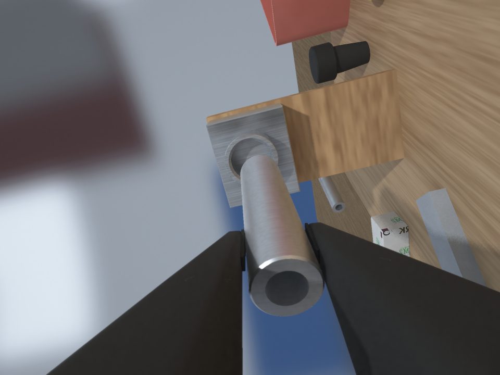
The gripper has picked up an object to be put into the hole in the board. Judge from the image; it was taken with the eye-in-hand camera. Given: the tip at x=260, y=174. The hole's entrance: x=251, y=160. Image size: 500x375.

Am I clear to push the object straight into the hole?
Not yet. Swing the object's rear end 2 degrees to the left and 4 degrees toward the top of the picture, pivoting on its tip. Shift the object 3.5 mm to the left and 2.7 mm toward the bottom of the picture. Then guide it straight in.
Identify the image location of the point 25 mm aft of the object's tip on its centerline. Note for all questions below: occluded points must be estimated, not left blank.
x=265, y=195
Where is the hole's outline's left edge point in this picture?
x=231, y=160
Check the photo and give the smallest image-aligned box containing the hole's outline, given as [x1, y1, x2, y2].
[231, 140, 271, 180]
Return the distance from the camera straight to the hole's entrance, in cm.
18.7 cm
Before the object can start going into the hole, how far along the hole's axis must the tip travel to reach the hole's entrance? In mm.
Hard to tell from nearly end-on: probably 24 to 43 mm. A side view would settle it.
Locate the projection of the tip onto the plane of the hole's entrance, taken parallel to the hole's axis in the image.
x=257, y=156
